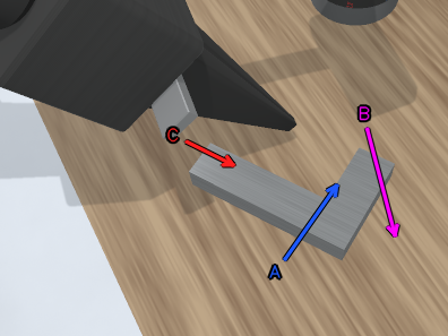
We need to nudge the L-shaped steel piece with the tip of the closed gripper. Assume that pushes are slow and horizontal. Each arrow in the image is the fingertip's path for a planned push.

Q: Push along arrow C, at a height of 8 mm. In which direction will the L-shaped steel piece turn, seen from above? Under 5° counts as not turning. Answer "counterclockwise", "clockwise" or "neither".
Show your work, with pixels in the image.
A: The push goes from [186, 141] to [233, 164].
In the image, it goes mostly right.
The center of mass is at [298, 196].
The push's line passes through the center of mass.
Pushing right, through the center of mass, slides it with almost no turn.
Answer: neither
